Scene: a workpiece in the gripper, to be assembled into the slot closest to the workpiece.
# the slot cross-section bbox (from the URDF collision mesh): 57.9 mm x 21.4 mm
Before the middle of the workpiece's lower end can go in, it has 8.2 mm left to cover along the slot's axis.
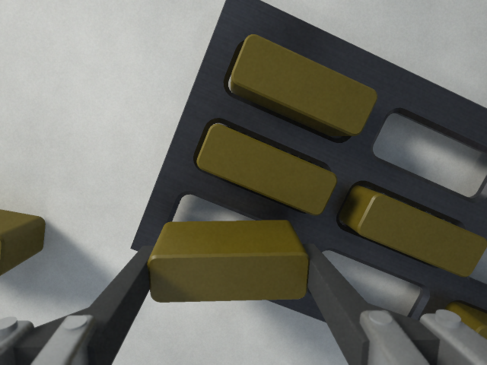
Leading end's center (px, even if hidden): (228, 240)
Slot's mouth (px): (232, 236)
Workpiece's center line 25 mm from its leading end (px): (229, 273)
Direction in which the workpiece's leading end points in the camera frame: [-0.04, -0.30, 0.95]
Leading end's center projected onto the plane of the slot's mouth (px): (228, 234)
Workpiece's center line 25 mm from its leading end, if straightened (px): (228, 264)

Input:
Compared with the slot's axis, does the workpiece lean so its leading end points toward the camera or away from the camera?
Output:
Toward

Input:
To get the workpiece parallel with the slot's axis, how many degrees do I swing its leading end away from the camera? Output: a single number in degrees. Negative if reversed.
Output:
8

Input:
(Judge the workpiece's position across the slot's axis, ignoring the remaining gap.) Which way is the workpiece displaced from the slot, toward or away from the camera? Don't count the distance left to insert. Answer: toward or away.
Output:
toward

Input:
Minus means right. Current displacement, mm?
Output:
2.2 mm

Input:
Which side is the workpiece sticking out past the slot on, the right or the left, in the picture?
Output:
left

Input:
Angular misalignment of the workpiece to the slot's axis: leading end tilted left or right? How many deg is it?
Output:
0°

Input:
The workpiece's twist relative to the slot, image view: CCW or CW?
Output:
CCW

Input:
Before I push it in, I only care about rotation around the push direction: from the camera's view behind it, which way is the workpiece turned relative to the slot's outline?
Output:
Counterclockwise

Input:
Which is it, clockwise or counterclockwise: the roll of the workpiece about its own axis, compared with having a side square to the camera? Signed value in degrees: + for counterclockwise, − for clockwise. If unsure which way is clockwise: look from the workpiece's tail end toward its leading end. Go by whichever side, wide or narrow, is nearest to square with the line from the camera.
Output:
-1
